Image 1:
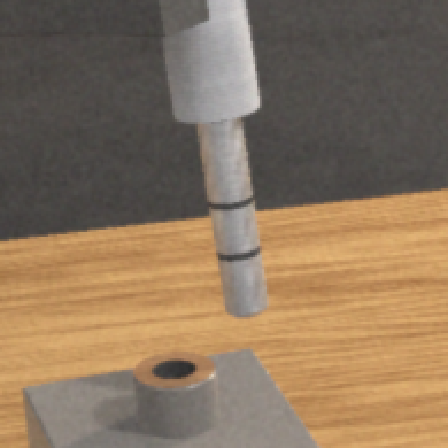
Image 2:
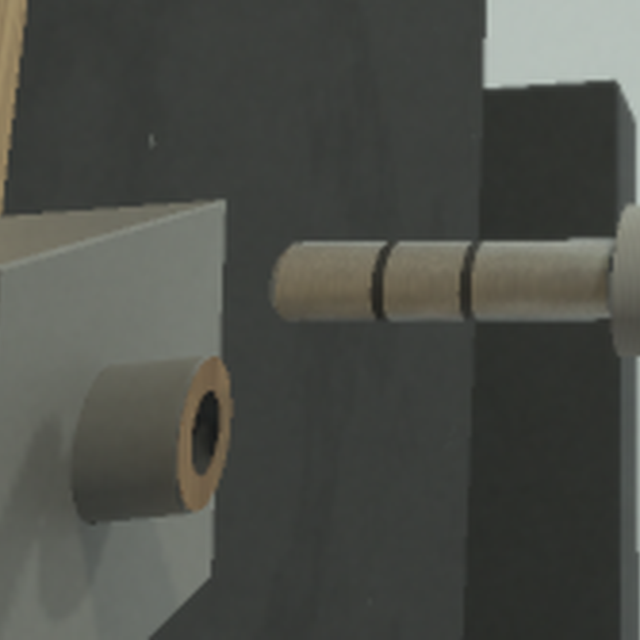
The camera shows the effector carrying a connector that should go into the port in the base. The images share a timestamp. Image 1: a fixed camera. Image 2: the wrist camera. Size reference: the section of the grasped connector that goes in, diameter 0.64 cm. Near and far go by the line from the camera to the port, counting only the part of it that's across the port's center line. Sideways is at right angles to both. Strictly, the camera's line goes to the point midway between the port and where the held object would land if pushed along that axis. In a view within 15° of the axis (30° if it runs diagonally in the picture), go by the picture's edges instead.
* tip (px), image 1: x=247, y=313
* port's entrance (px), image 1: x=174, y=369
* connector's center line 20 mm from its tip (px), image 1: x=227, y=179
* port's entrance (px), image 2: x=205, y=432
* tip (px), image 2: x=281, y=281
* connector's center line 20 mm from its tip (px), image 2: x=510, y=279
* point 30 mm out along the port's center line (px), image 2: x=563, y=398
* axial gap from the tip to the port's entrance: 6.3 mm
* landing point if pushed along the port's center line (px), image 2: x=205, y=287
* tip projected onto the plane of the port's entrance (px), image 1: x=250, y=352
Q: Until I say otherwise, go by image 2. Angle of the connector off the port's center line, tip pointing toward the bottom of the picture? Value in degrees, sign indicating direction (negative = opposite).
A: -4
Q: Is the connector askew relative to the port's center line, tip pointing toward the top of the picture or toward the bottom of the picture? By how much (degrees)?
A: 4 degrees up
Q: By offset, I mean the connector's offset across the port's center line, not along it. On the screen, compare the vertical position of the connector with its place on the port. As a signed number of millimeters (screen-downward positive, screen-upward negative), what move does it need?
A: +11.5 mm
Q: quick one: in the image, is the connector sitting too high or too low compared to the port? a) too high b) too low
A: a
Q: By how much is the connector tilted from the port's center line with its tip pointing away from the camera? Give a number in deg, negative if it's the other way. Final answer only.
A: +6
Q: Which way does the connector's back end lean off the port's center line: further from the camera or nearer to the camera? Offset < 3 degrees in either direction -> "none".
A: nearer
